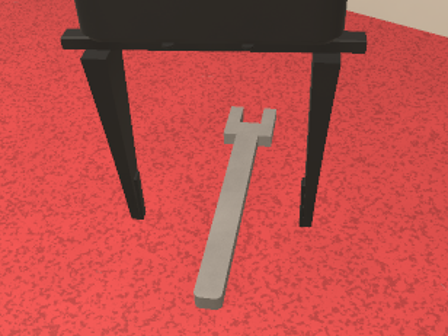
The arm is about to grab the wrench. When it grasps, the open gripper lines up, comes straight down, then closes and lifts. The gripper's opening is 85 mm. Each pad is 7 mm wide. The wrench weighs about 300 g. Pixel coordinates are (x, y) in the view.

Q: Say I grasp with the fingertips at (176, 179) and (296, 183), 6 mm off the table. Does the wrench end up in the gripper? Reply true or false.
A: true
